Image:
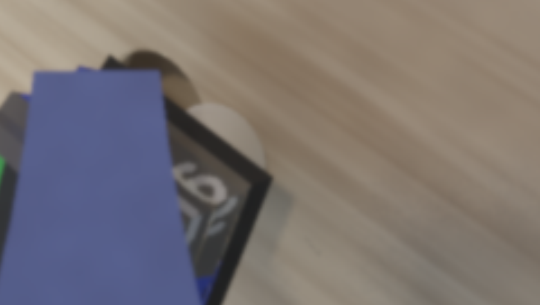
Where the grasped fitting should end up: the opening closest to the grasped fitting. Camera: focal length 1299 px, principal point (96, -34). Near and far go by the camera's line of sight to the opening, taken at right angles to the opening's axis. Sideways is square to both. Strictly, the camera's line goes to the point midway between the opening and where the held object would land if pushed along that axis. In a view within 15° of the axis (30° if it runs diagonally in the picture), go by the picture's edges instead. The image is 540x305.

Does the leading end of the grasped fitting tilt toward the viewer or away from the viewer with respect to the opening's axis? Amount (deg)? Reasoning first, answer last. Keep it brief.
If it were straight, the grasped fitting would be seen about 49° from end-on
It's seen about 43° from end-on
Its rear end leans 49 - 43 = 6° toward the viewer, so its leading end points away from the viewer
=> 6 deg away
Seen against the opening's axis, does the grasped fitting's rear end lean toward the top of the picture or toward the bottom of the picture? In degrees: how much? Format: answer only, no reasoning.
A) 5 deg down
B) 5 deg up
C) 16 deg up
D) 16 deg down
B
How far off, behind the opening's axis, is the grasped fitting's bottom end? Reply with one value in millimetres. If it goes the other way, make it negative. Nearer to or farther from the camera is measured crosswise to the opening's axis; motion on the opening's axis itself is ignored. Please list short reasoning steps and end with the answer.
Leading end at (222, 154), opening at (157, 107)
Gap along the axis ≈ 1.0 mm
Pushed straight in, it lands at (227, 151)
Its miss has a component of 35.9 px toward the viewer
Scale that way ≈ 5.65 px/mm
Offset = 35.9 / 5.65 = 6.4 mm
=> -6.4
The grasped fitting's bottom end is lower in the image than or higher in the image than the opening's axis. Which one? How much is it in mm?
8.5 mm lower
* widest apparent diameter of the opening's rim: 121 px
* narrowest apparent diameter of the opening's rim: 76 px
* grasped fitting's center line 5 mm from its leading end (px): (194, 168)
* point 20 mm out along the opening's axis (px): (34, 181)
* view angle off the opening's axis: 50 deg
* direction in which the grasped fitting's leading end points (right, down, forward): [0.67, -0.20, 0.71]
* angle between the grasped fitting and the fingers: 44 deg
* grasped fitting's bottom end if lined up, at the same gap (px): (152, 110)
